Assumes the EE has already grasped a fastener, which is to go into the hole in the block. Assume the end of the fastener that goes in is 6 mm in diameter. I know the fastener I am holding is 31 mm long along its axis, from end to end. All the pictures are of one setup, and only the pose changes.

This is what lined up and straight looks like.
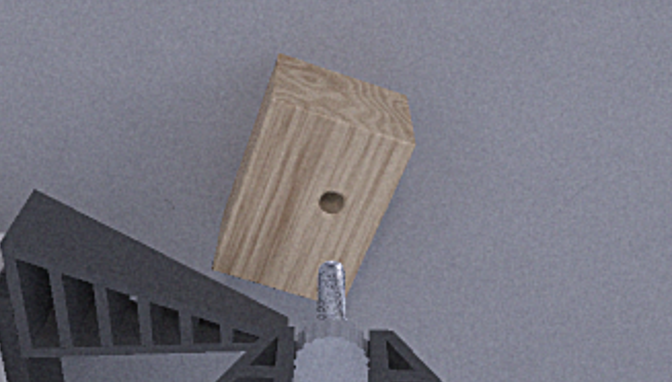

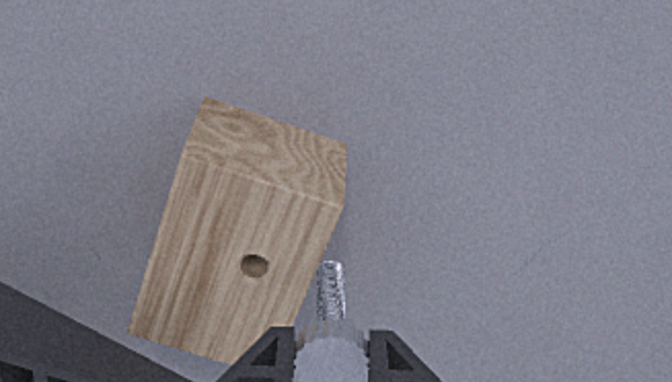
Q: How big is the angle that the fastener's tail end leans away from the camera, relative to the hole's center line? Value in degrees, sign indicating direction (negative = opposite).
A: 0
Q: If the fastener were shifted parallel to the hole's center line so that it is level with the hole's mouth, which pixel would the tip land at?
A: (331, 265)
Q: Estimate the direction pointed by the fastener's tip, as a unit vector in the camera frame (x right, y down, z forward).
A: [0.03, -0.50, 0.87]
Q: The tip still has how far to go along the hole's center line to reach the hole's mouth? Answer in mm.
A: 2.0 mm

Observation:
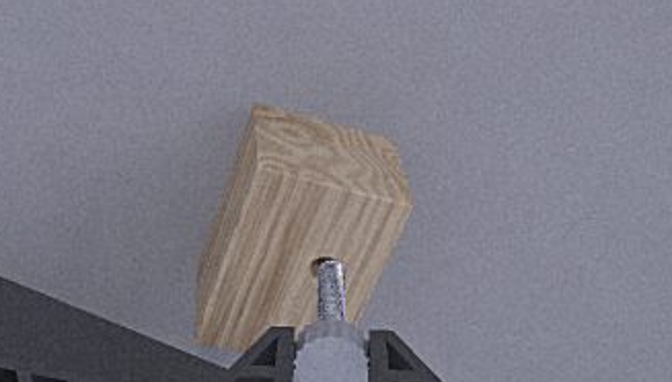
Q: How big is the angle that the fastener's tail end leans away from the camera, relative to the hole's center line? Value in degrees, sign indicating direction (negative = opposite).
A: -4
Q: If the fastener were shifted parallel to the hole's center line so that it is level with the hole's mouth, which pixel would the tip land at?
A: (328, 254)
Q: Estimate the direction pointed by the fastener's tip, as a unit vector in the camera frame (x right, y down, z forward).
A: [0.03, -0.49, 0.87]
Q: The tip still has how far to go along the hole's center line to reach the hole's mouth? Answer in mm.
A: 5.9 mm

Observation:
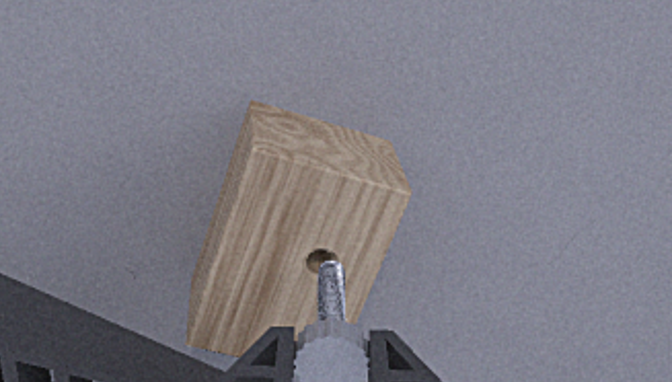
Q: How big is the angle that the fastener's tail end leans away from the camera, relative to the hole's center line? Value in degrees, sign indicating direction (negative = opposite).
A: 3
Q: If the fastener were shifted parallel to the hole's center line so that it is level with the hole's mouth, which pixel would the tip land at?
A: (330, 264)
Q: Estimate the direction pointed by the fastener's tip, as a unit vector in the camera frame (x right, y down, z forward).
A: [0.03, -0.49, 0.87]
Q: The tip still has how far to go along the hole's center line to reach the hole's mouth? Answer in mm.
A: 2.8 mm

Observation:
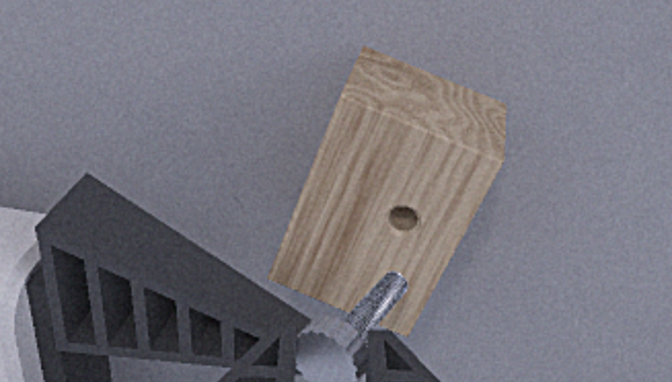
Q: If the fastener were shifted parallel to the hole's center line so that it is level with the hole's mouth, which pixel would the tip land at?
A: (401, 260)
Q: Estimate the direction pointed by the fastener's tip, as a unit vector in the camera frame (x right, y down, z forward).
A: [0.53, -0.41, 0.74]
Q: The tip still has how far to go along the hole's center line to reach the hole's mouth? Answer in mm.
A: 8.7 mm

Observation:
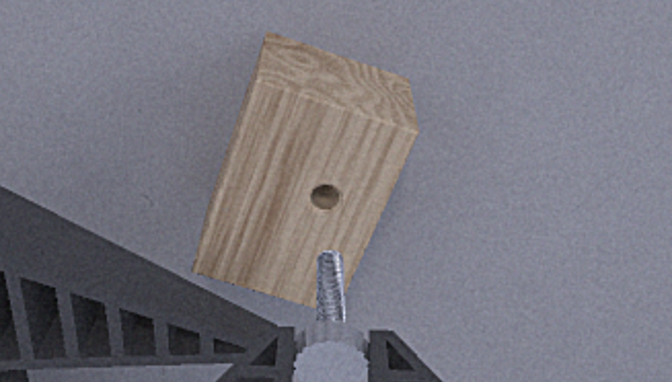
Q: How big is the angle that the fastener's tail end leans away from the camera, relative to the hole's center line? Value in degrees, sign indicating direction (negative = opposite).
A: 7
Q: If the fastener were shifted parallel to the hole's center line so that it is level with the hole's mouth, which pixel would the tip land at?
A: (330, 235)
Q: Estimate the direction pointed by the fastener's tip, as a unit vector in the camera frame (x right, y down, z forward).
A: [0.02, -0.59, 0.80]
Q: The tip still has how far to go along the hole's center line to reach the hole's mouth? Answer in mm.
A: 9.4 mm

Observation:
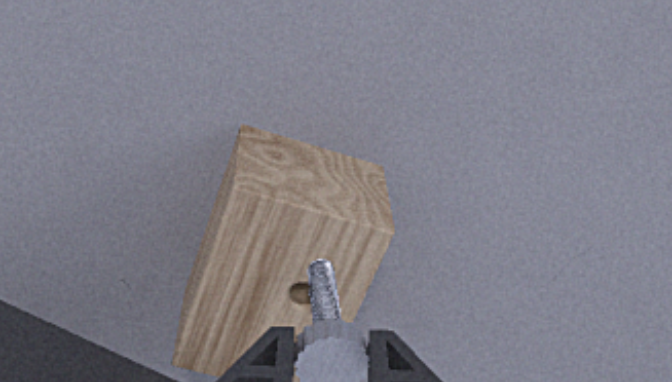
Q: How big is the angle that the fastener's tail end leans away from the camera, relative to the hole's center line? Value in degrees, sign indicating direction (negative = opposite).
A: 1
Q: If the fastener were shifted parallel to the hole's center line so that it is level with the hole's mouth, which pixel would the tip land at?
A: (320, 268)
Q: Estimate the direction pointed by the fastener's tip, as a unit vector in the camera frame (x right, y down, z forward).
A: [-0.05, -0.51, 0.86]
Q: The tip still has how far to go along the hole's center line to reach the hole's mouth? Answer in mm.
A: 0.3 mm

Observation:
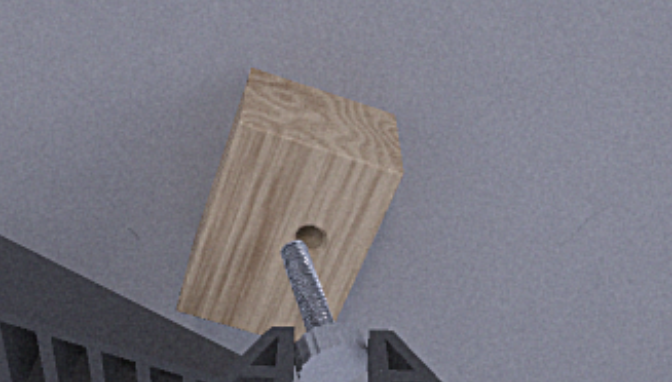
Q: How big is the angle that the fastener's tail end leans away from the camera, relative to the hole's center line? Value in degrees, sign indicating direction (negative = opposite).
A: 14
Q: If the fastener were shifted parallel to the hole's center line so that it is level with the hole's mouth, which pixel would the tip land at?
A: (294, 236)
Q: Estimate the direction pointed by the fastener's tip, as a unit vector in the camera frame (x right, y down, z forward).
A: [-0.26, -0.68, 0.69]
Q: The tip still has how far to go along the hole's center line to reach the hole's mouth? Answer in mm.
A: 5.0 mm
